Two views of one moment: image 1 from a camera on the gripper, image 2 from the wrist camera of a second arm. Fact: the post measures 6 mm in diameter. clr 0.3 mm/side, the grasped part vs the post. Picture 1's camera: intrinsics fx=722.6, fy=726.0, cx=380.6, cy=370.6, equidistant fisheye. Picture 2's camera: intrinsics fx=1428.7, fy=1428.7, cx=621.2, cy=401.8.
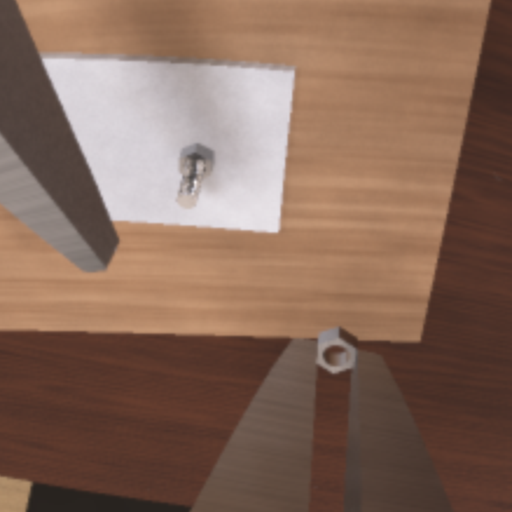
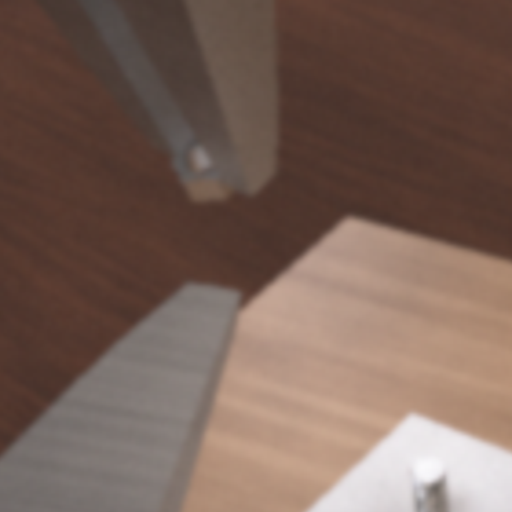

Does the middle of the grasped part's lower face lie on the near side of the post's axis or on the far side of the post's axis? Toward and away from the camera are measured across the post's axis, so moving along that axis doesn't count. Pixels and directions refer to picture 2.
far side
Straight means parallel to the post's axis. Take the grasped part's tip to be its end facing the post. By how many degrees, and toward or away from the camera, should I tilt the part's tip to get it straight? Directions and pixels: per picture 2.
14 degrees, toward the camera.
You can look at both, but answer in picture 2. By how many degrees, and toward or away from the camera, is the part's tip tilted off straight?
14 degrees, away from the camera.
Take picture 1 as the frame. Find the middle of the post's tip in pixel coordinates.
[186, 201]
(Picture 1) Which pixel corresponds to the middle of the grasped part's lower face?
[336, 343]
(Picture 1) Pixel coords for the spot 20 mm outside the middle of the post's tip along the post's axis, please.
[174, 254]
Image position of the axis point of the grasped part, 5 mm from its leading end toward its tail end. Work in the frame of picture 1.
[336, 355]
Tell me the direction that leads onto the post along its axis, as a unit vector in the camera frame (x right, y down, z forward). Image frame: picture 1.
[-0.02, -0.83, 0.56]
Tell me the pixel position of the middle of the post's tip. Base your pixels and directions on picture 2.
[428, 469]
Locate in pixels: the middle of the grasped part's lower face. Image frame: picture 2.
[214, 180]
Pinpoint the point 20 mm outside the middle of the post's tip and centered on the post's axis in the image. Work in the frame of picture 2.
[421, 377]
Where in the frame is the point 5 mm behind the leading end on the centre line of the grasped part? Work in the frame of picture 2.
[204, 158]
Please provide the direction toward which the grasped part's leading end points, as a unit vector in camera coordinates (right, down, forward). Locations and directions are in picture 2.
[0.07, 0.57, 0.82]
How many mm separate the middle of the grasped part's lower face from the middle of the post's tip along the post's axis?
40.7 mm
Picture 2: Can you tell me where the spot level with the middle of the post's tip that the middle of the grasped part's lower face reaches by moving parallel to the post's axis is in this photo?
[248, 372]
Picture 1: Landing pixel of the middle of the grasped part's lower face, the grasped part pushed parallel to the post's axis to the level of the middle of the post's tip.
[339, 228]
